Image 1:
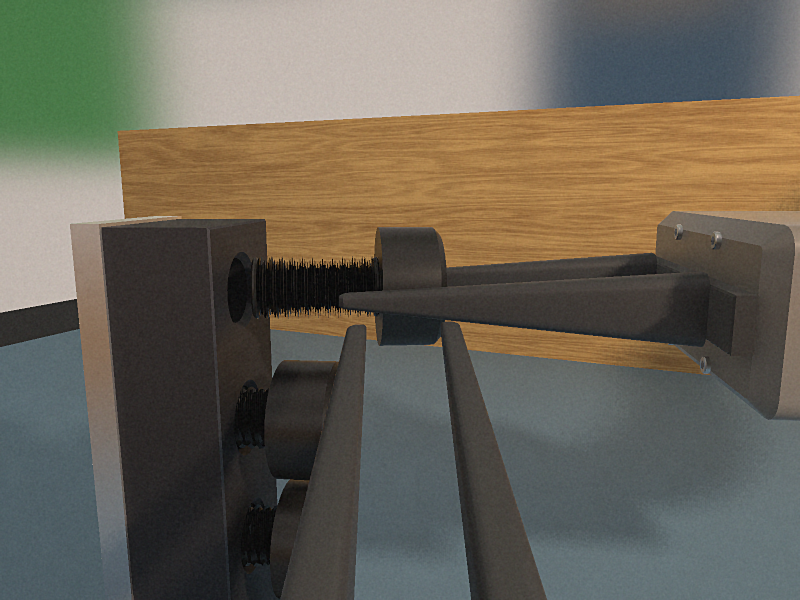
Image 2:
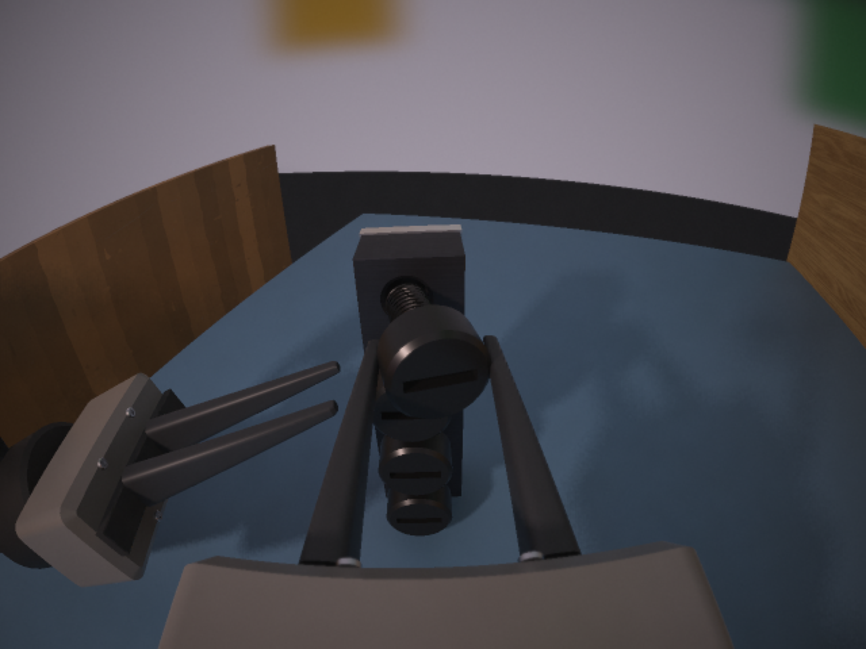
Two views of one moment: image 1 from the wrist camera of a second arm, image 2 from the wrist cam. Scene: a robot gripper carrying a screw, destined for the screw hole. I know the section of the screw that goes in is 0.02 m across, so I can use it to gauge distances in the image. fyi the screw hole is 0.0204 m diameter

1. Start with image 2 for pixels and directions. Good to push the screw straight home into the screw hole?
No. Swing the screw's rear end 13° left, pivoting on its tip. Shift the screw 0.9 mm farther from the camera. Then slide it straight in.
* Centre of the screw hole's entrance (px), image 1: (242, 290)
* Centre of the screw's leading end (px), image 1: (253, 288)
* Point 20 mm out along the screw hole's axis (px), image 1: (304, 291)
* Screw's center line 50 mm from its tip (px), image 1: (411, 286)
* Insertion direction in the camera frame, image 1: [-0.99, -0.02, 0.11]
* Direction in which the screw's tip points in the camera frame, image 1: [-0.99, 0.01, -0.12]
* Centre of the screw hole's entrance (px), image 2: (406, 300)
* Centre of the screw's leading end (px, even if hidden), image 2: (406, 302)
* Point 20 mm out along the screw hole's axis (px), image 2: (405, 322)
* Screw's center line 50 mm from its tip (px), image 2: (434, 366)
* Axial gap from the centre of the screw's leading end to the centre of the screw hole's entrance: 3.8 mm
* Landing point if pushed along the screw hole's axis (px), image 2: (406, 298)
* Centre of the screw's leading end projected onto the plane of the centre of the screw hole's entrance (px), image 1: (242, 287)
